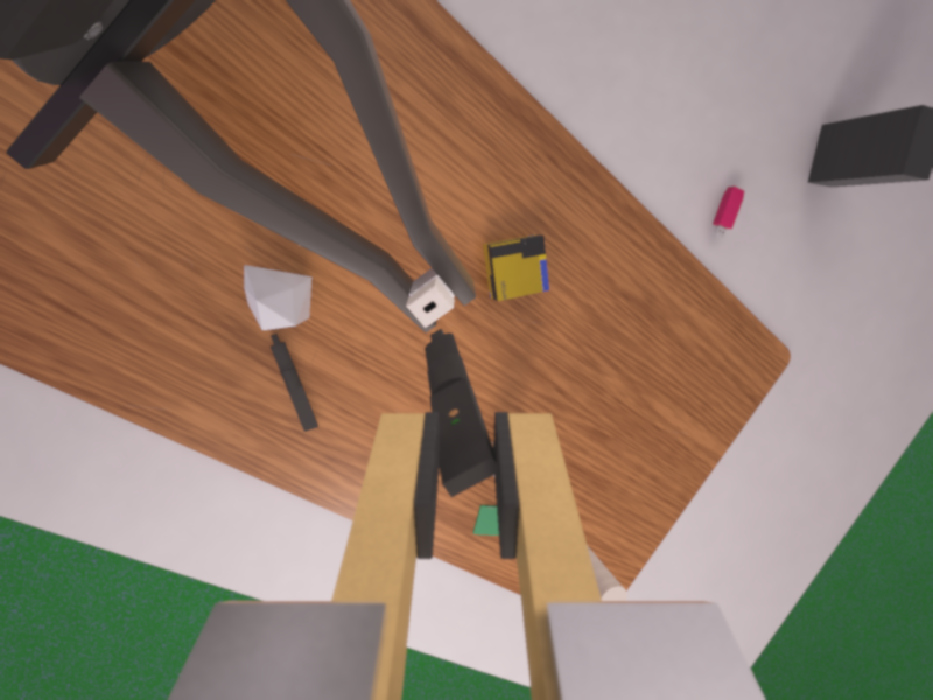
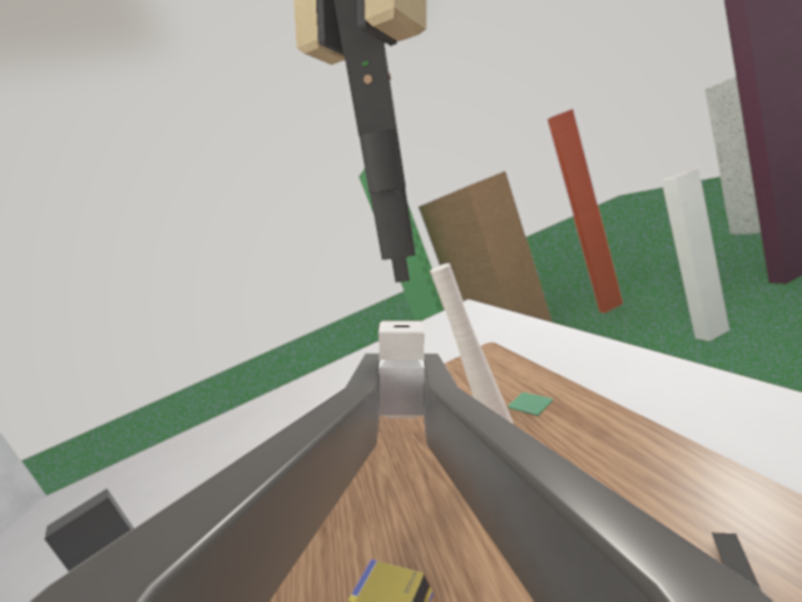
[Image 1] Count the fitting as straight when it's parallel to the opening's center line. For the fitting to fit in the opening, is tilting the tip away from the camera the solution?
No
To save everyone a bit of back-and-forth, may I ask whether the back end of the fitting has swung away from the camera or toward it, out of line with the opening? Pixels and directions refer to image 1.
Toward
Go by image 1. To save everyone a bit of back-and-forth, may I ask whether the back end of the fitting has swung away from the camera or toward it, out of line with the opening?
Toward
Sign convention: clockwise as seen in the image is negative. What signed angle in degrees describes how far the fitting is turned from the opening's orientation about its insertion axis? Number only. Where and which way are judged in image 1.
-9
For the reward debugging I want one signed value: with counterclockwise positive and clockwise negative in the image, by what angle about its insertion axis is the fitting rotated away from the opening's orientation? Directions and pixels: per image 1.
-9°
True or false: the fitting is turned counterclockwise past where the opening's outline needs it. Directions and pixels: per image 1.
False
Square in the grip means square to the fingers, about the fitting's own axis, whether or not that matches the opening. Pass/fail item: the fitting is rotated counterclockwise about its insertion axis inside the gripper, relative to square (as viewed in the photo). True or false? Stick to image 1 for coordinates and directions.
True
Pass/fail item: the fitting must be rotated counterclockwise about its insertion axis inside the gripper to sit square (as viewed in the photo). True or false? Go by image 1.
False
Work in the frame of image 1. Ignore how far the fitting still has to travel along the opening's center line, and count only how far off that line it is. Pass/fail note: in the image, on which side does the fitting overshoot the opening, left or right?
Right
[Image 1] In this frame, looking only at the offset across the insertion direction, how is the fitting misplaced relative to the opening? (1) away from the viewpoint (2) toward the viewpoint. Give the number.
1
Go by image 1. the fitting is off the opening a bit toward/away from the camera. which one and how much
away, 3.3 mm
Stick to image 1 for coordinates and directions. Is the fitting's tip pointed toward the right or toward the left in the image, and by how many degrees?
Toward the left, 7°
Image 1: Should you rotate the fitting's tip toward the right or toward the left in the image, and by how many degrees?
Toward the right, 7°
